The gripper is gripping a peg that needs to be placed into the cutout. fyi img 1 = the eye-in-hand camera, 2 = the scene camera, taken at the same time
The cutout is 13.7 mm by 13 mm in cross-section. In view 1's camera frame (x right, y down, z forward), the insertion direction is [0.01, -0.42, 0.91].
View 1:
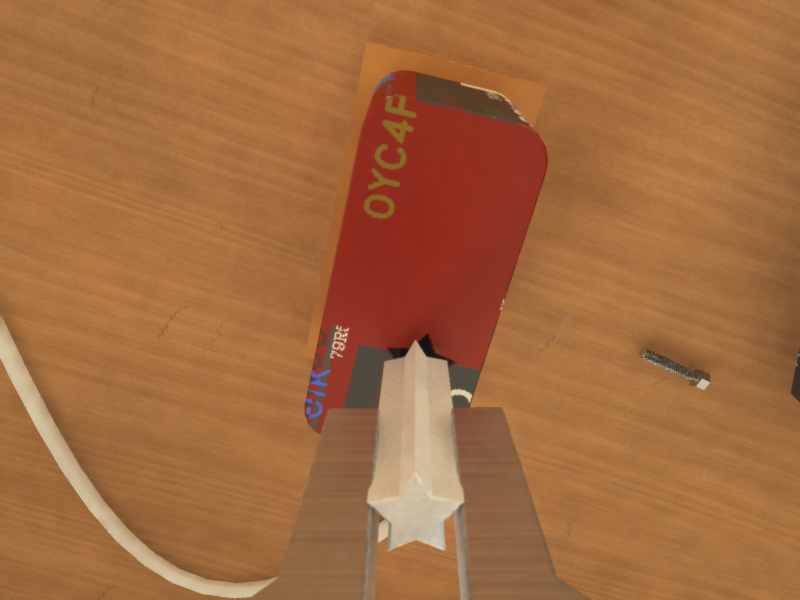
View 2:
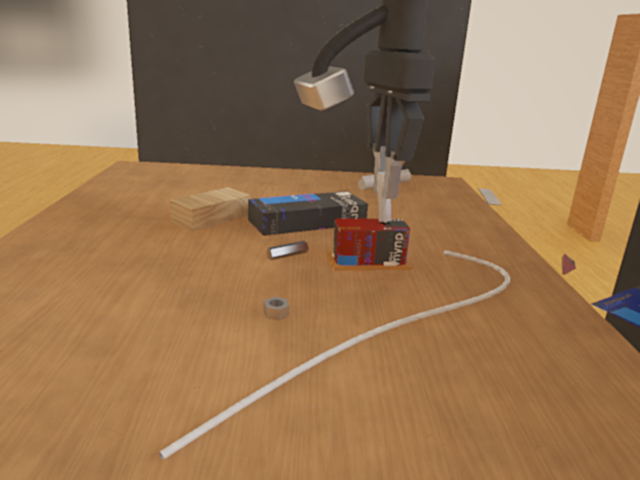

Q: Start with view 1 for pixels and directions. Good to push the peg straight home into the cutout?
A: Not yet. Swing the peg's tail end 9° away from the camera, pivoting on its tip. Twist it 14° clockwise, as seen from its tail end. Shift the peg 0.7 mm right and 0.6 mm away from the camera. Then push it straight in.
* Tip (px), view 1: (415, 369)
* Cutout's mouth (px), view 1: (419, 364)
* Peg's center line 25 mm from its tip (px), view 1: (415, 426)
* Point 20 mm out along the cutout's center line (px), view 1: (420, 422)
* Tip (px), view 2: (384, 220)
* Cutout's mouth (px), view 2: (384, 222)
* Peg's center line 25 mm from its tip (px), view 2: (383, 197)
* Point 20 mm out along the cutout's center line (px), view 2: (386, 204)
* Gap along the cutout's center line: 2.9 mm
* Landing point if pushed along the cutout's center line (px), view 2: (384, 223)
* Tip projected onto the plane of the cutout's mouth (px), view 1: (415, 362)
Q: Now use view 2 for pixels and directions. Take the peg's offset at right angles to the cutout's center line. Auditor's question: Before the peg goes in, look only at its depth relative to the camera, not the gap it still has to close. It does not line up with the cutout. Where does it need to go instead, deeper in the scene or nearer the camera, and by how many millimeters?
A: Deeper in the scene, 0.9 mm
